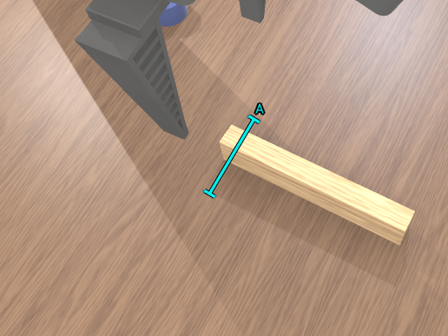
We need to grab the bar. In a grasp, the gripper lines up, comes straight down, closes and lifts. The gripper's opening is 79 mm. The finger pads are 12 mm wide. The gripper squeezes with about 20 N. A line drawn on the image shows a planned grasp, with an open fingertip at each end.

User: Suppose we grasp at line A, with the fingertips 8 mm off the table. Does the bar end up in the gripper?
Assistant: Yes.
